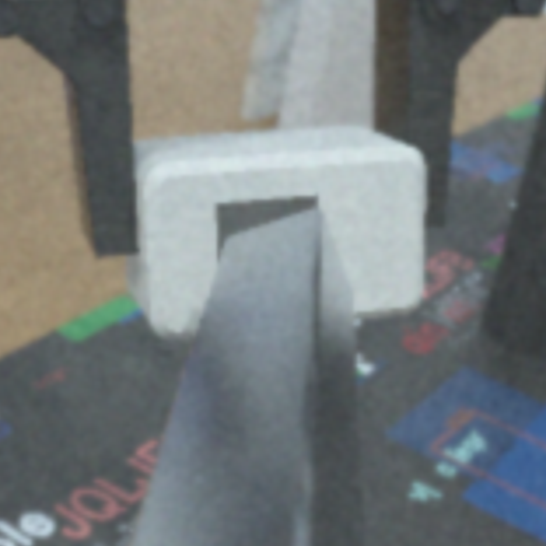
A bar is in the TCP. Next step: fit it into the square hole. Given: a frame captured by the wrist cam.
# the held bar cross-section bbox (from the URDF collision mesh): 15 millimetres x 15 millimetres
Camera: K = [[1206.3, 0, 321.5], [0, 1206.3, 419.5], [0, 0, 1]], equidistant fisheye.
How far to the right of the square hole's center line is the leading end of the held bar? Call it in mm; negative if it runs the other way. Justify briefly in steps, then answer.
Leading end at (289, 269), square hole at (268, 250)
Gap along the axis ≈ 17.5 mm
Pushed straight in, it lands at (257, 242)
Its miss has a component of 10.9 px left
Scale that way ≈ 6.13 px/mm
Offset = 10.9 / 6.13 = 1.8 mm
So: -1.8
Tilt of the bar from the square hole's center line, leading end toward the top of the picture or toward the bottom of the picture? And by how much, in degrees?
Up, 1°
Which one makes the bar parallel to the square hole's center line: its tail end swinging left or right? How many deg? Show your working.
Leading end at (289, 269)
50 mm back along its center line: (272, 404)
If it were straight, that would be at (423, 387)
The difference has a component of 143.3 px left
At about 8.95 px/mm, that's 143.3 / 8.95 = 16.0 mm
Its tail end leans asin(16.0 / 50) = 19° that way, so its leading end points right
So: Right, 19°
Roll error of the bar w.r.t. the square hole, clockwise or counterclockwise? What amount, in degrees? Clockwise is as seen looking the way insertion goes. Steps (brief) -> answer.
Across its leading end, its midline runs from (240, 286) to (338, 253)
Matched to the square hole, that would run from (237, 270) to (341, 269)
So it's rolled about 19° counterclockwise
So: Counterclockwise, 19°
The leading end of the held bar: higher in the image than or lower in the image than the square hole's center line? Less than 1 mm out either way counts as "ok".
Higher
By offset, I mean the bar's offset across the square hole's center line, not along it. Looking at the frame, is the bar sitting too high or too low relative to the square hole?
Too high
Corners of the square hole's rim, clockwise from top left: (215, 203), (318, 194), (319, 295), (219, 305)
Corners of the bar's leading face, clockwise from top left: (222, 239), (321, 205), (355, 300), (258, 332)
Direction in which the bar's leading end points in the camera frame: [0.01, -0.40, 0.92]
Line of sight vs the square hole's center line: 21°
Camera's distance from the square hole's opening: 19.2 cm
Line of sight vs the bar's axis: 17°
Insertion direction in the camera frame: [-0.31, -0.36, 0.88]
